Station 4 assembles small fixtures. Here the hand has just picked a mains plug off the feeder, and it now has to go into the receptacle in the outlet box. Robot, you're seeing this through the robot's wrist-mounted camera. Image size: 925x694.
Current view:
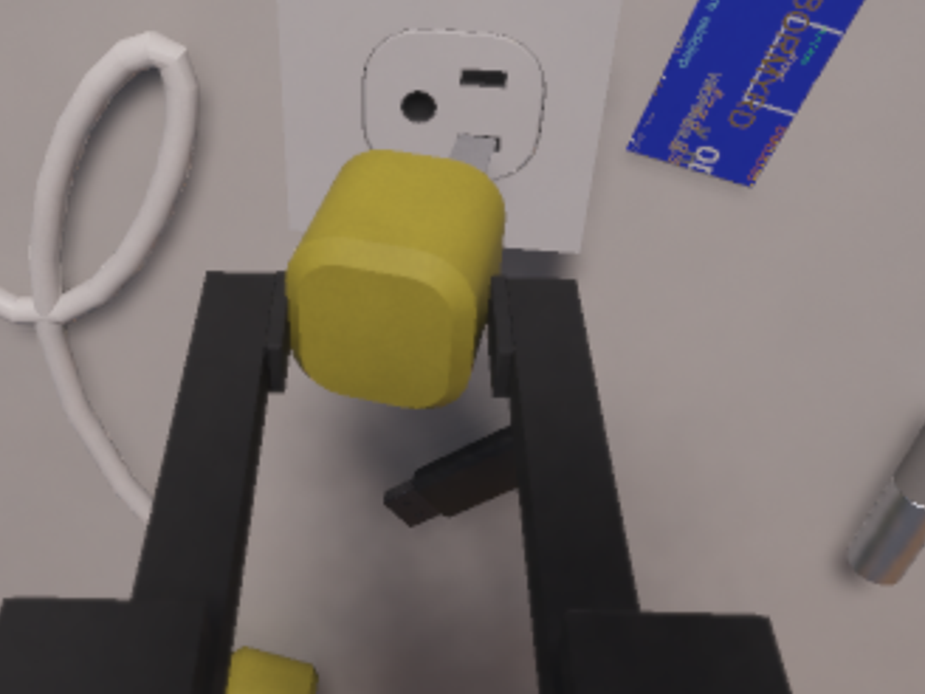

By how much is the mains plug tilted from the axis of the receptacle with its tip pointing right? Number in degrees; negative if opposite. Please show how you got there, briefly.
Tip at (445, 167)
30 mm back along its center line: (402, 270)
If it were straight, that would be at (429, 274)
The difference has a component of 27.5 px left
At about 6.67 px/mm, that's 27.5 / 6.67 = 4.1 mm
Its rear end leans asin(4.1 / 30) = 8° that way, so its tip points right
Final answer: 8
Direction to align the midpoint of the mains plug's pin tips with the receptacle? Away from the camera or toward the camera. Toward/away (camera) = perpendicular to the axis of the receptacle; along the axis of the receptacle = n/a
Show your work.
Tip at (445, 167), receptacle at (451, 109)
Gap along the axis ≈ 12.0 mm
Pushed straight in, it lands at (450, 132)
Its miss has a component of 22.8 px away from the camera
Scale that way ≈ 5.01 px/mm
Offset = 22.8 / 5.01 = 4.6 mm
Final answer: toward
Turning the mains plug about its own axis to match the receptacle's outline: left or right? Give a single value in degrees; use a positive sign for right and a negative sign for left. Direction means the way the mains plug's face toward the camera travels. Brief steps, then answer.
Across its tip, its midline runs from (398, 160) to (492, 175)
Matched to the receptacle, that would run from (398, 160) to (492, 175)
So it's rolled about 0°
Final answer: 0
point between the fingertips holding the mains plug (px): (390, 295)
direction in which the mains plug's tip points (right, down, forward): [0.26, -0.63, 0.73]
